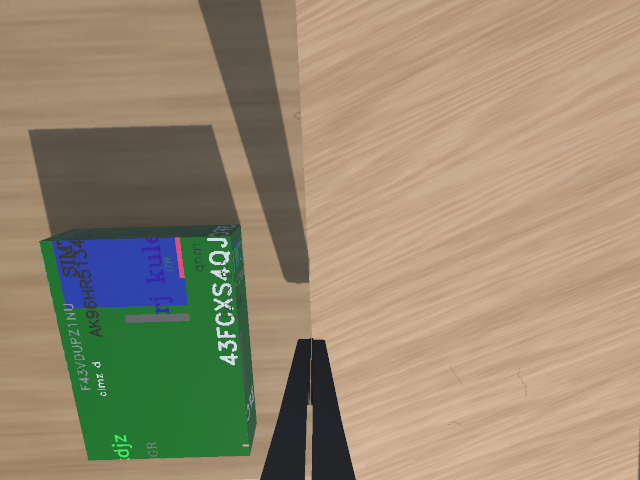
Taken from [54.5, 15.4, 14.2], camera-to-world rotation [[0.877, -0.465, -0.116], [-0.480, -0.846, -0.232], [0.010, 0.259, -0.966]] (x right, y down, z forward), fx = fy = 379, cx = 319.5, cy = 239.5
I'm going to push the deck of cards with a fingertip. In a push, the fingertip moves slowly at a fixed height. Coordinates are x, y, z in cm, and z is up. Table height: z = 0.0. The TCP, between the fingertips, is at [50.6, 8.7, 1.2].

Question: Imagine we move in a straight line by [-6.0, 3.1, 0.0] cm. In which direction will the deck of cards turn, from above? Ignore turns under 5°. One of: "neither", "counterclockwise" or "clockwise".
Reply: neither
